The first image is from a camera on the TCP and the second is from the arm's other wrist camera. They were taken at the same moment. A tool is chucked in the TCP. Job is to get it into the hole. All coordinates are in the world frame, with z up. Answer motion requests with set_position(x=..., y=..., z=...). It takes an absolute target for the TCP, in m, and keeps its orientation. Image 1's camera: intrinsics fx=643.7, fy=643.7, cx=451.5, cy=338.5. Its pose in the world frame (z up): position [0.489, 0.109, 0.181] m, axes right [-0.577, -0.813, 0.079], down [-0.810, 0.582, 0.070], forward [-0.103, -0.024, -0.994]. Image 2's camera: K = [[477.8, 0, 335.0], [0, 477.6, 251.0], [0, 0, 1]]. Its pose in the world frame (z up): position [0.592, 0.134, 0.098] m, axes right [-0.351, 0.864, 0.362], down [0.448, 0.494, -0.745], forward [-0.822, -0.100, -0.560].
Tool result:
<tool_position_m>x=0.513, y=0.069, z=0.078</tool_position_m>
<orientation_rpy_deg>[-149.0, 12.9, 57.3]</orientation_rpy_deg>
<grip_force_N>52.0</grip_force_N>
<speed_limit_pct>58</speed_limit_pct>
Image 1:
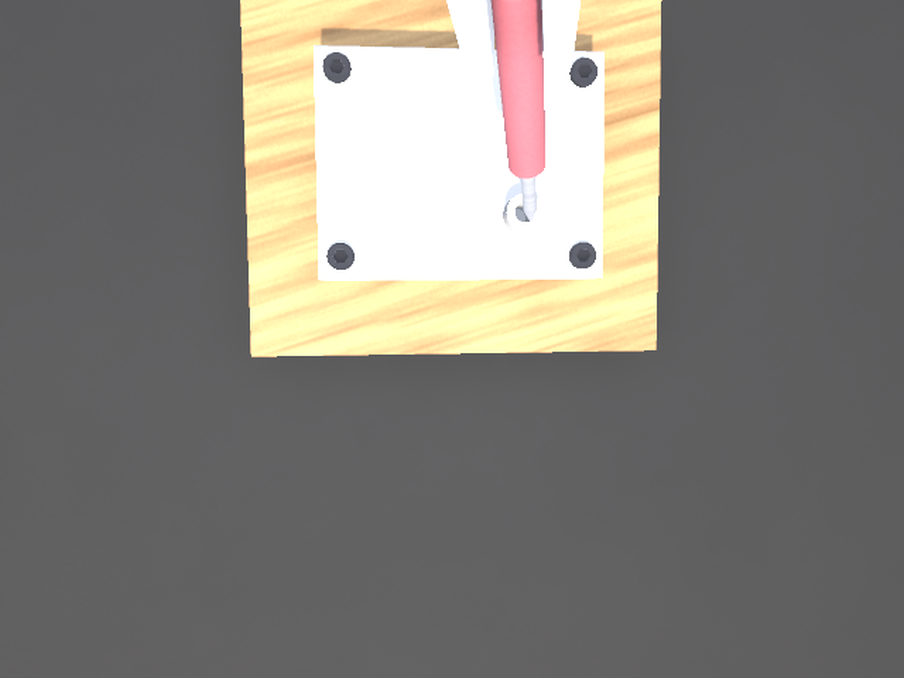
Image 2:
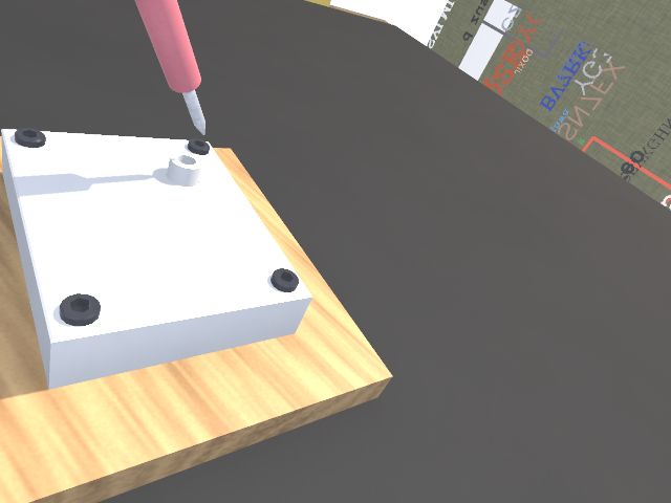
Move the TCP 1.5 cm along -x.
set_position(x=0.498, y=0.069, z=0.078)
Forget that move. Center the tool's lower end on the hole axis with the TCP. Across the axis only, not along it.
set_position(x=0.515, y=0.067, z=0.078)
